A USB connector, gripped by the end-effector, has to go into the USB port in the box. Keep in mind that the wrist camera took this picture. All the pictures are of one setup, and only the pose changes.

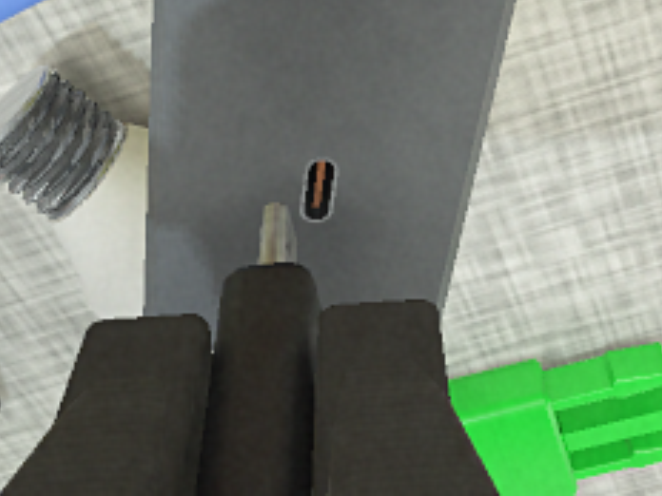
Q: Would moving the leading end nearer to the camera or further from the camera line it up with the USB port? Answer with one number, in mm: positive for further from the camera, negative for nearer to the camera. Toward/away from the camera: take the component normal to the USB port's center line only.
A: 1.6
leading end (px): [280, 224]
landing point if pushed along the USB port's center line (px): [285, 178]

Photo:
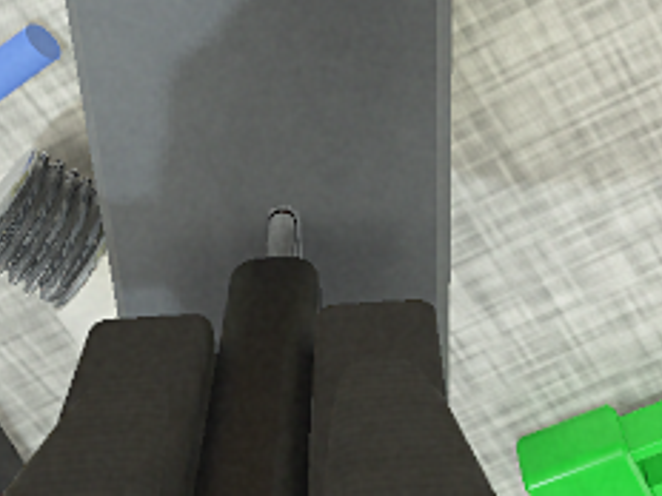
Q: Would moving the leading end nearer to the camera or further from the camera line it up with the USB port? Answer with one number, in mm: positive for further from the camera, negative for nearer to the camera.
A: 0.0
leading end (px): [284, 243]
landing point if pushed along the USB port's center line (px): [284, 241]

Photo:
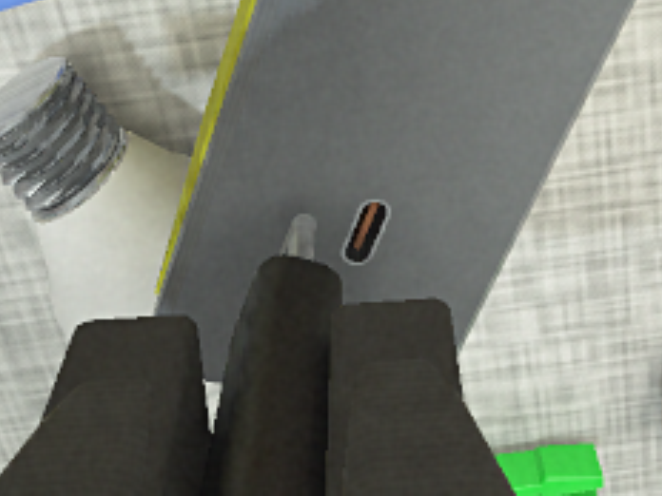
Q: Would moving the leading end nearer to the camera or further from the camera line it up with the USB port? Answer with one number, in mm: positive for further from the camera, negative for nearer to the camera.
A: 2.5
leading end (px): [296, 243]
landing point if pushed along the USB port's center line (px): [298, 215]

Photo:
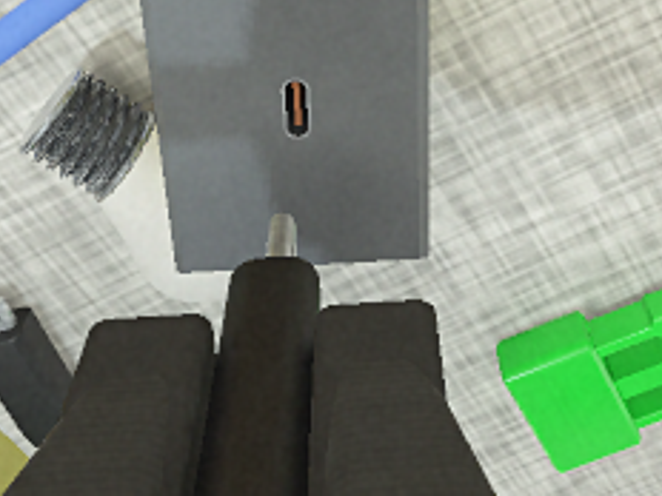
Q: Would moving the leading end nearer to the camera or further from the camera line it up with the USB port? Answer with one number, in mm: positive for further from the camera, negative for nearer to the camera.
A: 0.0
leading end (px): [284, 243]
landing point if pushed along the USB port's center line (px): [296, 108]

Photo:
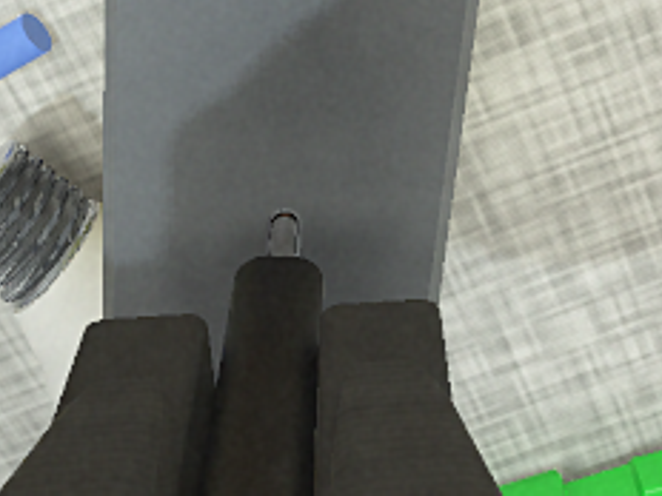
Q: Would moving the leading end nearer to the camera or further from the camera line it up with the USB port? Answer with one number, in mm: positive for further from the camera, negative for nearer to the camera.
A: -0.1
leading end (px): [282, 248]
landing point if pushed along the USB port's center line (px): [282, 247]

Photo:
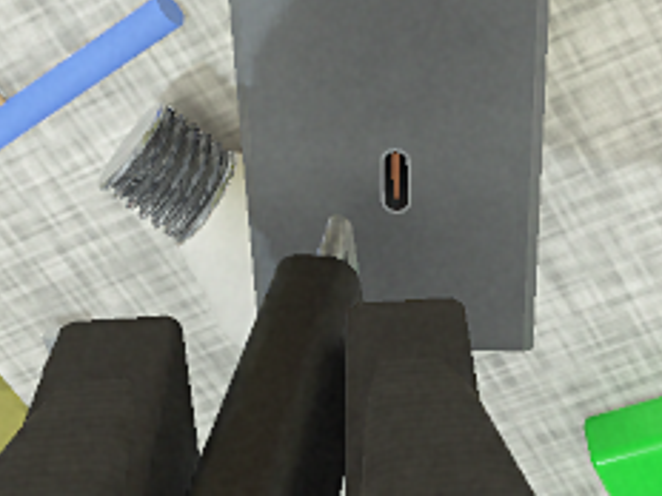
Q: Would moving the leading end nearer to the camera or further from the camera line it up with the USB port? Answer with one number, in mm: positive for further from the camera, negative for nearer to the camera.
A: 2.2
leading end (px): [344, 246]
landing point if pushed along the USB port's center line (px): [353, 162]
